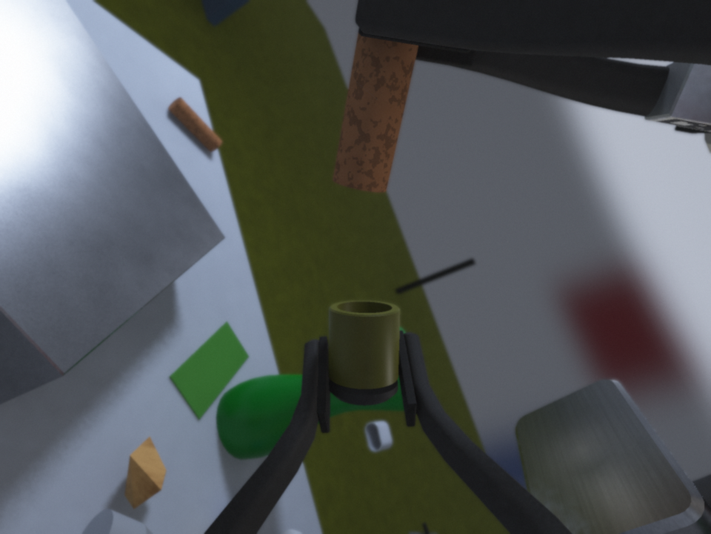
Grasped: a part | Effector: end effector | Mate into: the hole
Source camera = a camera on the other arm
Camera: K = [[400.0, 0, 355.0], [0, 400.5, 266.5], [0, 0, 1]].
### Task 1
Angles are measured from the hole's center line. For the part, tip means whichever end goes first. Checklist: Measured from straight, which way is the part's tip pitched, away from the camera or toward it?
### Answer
The tip is pitched 14.0° away from the camera.

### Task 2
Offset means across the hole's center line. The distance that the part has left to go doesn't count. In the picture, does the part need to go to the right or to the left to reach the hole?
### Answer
It needs to go to the right.

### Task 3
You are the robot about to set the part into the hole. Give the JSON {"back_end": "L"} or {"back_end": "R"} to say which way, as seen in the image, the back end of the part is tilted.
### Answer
{"back_end": "R"}
